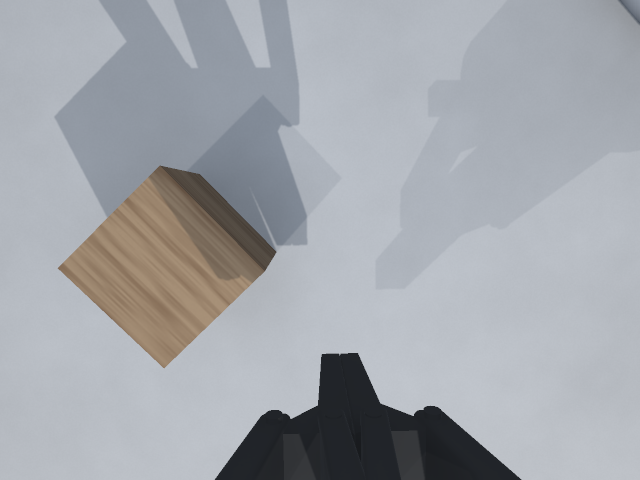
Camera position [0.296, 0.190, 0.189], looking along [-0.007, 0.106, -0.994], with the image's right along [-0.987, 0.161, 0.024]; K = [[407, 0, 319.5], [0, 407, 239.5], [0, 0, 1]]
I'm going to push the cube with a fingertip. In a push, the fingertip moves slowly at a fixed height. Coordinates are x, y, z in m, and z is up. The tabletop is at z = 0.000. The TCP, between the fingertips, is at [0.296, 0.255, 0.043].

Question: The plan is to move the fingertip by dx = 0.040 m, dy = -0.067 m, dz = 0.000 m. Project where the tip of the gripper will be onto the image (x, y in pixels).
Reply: [199, 210]

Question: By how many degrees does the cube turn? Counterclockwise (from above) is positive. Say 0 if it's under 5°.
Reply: 49

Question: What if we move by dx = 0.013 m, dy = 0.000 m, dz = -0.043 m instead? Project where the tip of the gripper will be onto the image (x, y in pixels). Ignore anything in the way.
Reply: [306, 337]

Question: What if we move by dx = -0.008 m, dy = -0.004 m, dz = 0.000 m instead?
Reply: [360, 358]

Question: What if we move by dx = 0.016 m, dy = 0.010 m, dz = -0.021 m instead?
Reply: [303, 379]
